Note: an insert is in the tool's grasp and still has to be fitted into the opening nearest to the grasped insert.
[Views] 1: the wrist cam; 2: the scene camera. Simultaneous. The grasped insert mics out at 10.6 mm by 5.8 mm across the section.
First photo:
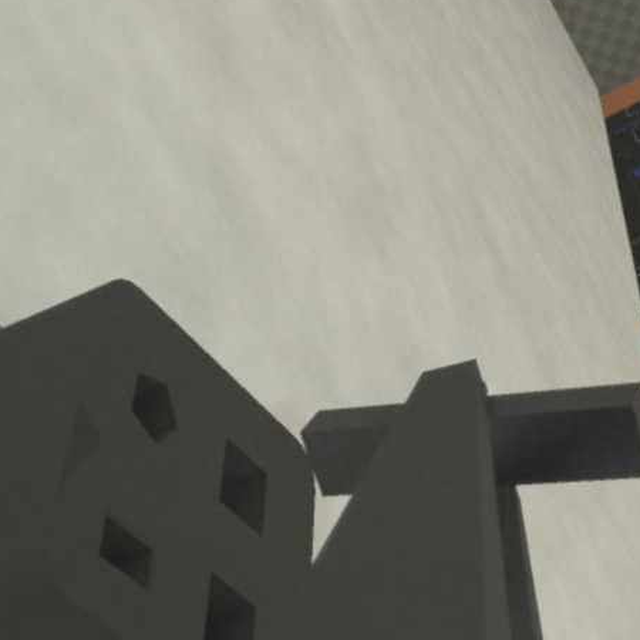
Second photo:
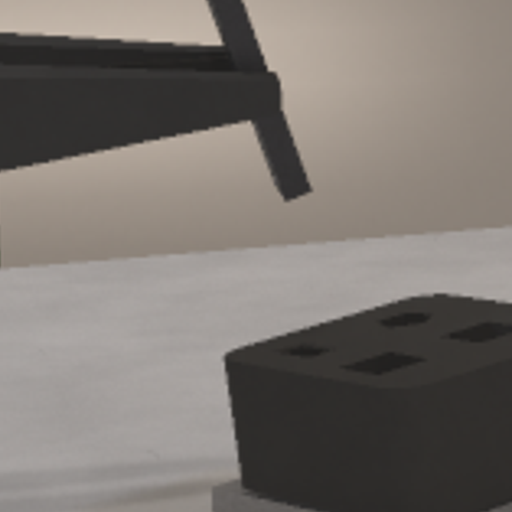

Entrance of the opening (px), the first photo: [129, 551]
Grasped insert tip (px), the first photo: [320, 453]
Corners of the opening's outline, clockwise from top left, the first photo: [109, 513], [155, 549], [149, 588], [101, 553]
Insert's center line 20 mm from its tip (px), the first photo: [442, 444]
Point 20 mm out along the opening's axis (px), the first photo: [244, 507]
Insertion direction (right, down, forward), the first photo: [-0.90, 0.39, 0.19]
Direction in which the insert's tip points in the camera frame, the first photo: [-0.91, 0.17, 0.37]
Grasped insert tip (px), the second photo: [293, 188]
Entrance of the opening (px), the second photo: [305, 350]
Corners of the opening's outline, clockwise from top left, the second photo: [276, 351], [301, 343], [334, 349], [309, 356]
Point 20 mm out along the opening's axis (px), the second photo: [292, 255]
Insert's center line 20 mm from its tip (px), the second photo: [261, 101]
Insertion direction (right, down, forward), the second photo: [0.10, 0.97, 0.22]
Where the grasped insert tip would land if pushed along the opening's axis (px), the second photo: [315, 345]
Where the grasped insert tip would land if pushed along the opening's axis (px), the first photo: [128, 527]

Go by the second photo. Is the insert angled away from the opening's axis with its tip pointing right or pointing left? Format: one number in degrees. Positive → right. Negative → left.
11

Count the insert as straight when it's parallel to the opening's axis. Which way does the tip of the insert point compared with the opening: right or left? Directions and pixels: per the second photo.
Right

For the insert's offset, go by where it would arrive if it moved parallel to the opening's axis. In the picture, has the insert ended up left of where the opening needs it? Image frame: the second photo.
No

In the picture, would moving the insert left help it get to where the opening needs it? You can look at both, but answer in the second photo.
Yes

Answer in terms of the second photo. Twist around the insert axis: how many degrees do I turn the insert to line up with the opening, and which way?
26°, counterclockwise

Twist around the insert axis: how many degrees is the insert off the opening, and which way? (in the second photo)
26°, clockwise

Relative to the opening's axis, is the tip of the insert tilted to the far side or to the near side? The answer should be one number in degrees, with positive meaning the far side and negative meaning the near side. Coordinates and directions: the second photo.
12

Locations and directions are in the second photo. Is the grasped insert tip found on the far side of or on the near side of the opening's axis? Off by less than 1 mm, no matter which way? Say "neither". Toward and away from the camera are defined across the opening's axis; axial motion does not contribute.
Far side

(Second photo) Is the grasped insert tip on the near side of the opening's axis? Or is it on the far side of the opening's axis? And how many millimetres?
Far side, 2.9 mm

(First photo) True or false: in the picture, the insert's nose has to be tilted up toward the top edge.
False

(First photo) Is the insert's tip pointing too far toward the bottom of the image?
No
